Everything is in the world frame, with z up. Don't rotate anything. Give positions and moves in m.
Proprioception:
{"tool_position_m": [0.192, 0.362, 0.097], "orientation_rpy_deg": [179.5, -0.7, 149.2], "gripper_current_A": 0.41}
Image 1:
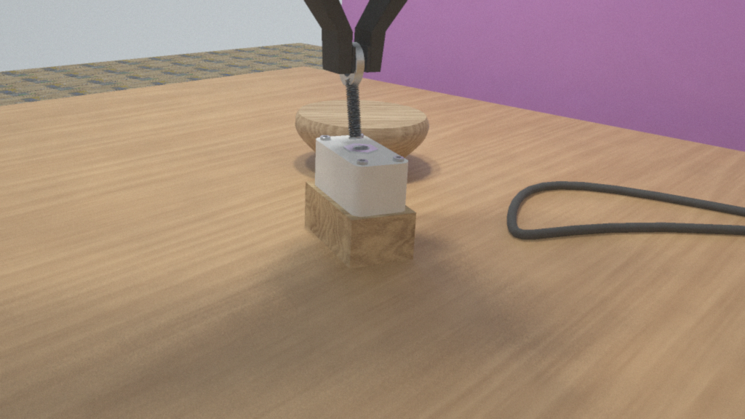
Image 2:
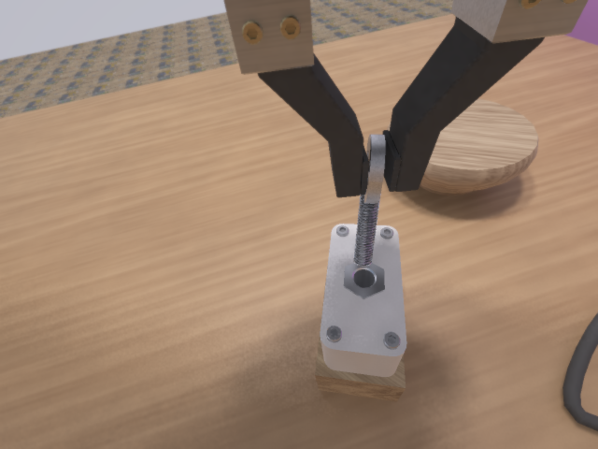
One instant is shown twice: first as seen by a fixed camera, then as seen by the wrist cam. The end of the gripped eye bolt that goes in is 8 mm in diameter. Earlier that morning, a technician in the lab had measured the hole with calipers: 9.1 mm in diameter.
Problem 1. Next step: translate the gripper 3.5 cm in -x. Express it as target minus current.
[-0.035, 0.000, 0.000]
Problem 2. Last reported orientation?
[179.5, -0.7, 149.2]
